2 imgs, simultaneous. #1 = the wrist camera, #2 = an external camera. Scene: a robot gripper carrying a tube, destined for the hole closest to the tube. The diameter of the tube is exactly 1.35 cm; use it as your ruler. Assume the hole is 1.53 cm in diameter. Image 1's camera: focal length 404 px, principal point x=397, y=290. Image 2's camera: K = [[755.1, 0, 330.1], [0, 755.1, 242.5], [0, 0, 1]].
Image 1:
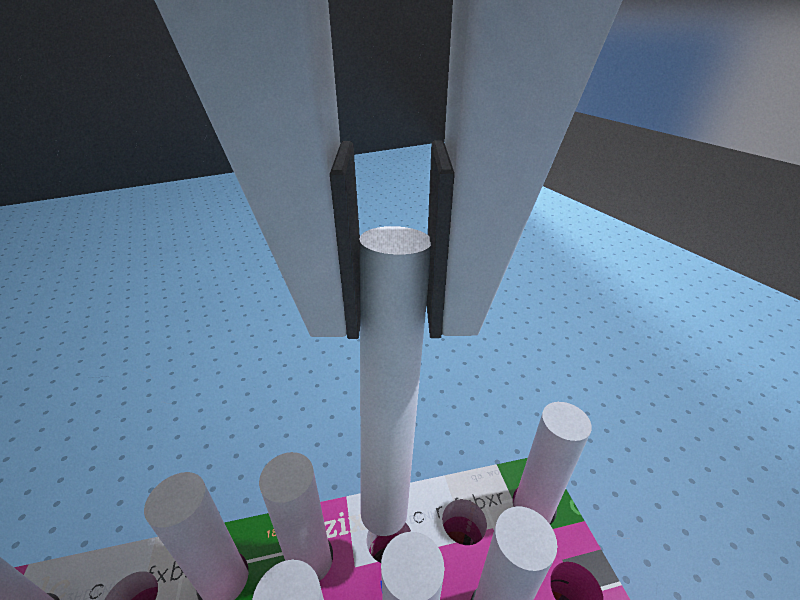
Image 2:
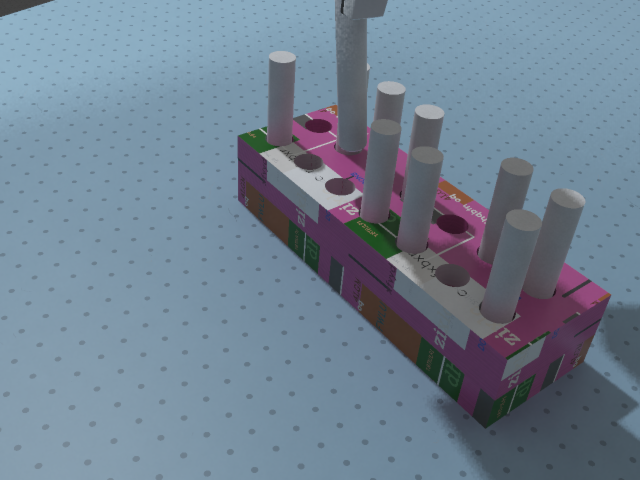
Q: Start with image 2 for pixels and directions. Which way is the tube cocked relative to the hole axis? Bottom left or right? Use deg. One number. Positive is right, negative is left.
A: 6
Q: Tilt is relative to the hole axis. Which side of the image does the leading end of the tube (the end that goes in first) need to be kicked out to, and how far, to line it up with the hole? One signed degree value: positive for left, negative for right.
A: 6°
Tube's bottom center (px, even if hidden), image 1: x=383, y=514
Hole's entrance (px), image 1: x=389, y=539
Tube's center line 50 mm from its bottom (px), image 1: x=389, y=384
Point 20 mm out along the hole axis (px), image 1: x=389, y=508
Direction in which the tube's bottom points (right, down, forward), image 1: [-0.04, 0.87, 0.49]
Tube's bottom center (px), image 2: x=352, y=145
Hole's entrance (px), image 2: x=340, y=186
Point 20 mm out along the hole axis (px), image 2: x=343, y=152
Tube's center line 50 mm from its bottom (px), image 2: x=351, y=46
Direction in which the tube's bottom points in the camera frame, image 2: [0.03, 0.77, 0.63]
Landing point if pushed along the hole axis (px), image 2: x=348, y=186
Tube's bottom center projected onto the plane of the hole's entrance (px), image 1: x=385, y=551
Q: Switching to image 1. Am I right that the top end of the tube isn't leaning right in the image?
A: No
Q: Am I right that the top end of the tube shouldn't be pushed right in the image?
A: Yes
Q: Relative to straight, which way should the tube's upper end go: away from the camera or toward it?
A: Its upper end should go toward the camera.
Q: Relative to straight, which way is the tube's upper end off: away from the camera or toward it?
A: Its upper end is off away from the camera.
